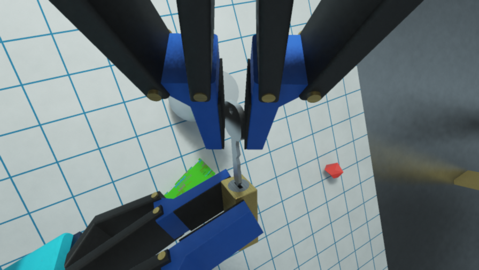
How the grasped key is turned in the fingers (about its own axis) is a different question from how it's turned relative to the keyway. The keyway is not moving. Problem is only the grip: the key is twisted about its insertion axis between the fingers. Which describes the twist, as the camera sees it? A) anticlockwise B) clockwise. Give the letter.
A
